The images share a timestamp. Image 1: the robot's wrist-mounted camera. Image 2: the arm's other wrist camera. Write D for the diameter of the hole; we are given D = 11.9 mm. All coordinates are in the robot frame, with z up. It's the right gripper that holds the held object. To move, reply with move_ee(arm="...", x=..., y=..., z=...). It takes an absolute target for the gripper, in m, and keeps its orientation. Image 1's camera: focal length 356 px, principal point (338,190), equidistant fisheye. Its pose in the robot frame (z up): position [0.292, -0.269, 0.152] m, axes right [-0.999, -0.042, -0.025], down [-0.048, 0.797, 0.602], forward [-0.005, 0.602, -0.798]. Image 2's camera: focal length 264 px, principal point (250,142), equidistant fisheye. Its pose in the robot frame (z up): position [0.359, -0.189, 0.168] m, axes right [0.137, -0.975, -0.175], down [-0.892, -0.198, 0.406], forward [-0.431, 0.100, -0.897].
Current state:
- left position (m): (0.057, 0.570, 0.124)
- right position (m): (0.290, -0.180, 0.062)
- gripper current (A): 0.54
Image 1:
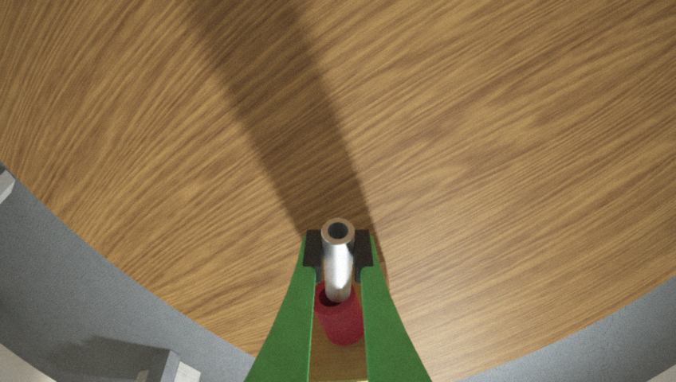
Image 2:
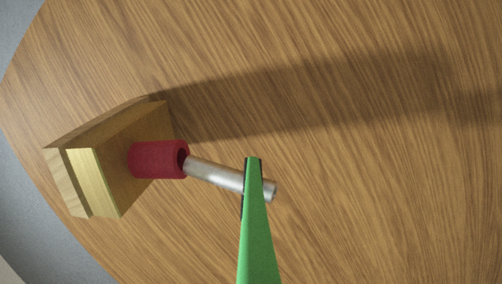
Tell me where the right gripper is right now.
(0.290, -0.180, 0.062)

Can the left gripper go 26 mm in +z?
move_ee(arm="left", x=0.057, y=0.570, z=0.150)

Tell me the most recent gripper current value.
0.54 A
